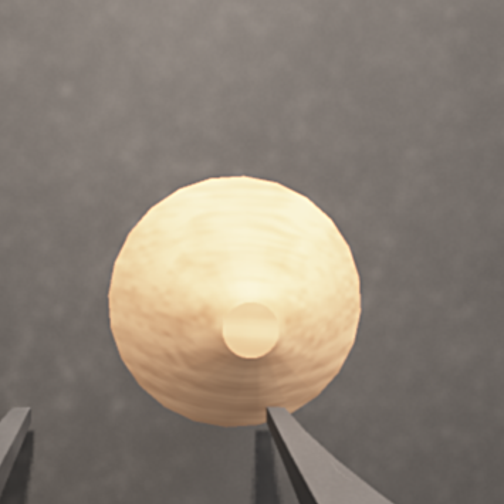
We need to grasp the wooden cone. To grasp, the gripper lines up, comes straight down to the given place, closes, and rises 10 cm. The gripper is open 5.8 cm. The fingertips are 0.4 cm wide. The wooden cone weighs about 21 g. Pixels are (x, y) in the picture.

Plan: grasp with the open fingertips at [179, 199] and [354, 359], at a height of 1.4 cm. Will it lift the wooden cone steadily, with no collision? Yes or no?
No
